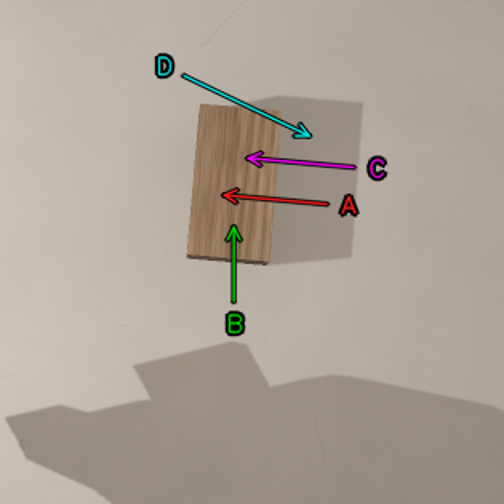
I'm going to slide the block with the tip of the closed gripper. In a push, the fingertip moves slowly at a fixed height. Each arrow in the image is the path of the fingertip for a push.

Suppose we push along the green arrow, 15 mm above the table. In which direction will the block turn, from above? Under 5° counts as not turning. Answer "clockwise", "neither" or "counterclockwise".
neither
